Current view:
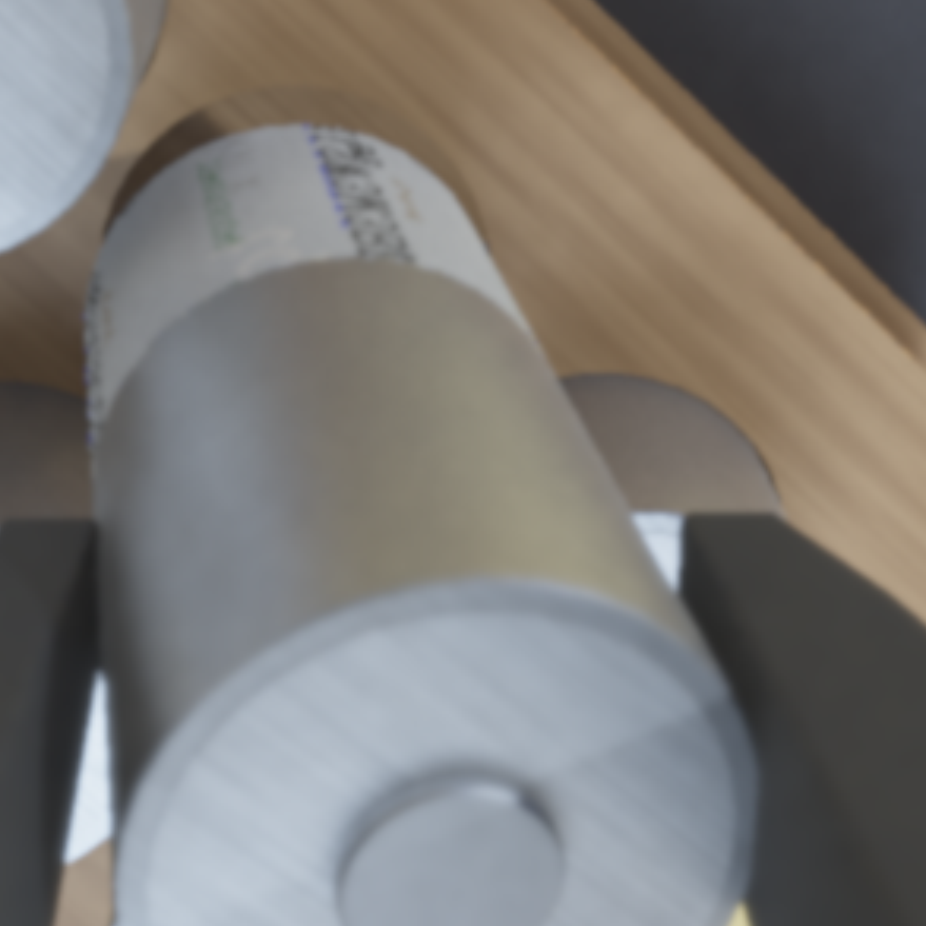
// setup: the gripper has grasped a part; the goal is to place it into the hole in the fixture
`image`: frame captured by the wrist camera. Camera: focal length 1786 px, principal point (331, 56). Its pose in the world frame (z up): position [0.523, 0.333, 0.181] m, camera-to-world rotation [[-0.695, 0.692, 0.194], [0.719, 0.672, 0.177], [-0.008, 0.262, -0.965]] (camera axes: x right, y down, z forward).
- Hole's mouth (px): (294, 273)
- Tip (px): (288, 312)
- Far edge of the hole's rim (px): (281, 449)
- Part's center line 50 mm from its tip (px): (405, 720)
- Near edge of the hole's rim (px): (309, 86)
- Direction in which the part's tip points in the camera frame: [-0.15, -0.32, 0.94]
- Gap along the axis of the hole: 0.91 cm
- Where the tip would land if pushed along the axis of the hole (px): (291, 270)
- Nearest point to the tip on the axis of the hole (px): (291, 315)
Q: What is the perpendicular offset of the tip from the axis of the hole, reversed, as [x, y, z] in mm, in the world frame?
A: [0.0, 0.4, 0.0]
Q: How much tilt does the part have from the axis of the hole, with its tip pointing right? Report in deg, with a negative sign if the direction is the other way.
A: -9
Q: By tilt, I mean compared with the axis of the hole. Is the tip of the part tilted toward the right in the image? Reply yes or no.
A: no
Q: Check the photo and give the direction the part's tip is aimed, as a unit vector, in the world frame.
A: [0.07, -0.16, -0.99]
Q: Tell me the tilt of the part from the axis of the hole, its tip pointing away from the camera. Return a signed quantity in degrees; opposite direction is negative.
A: -3
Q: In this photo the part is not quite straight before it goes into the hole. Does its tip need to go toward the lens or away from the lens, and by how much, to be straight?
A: Away from the lens, 3°
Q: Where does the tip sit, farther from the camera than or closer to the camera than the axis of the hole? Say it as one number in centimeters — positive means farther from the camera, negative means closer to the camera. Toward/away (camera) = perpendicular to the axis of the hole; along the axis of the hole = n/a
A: -0.02
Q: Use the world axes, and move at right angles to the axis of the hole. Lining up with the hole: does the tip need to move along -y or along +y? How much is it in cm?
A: +y, 0.04 cm
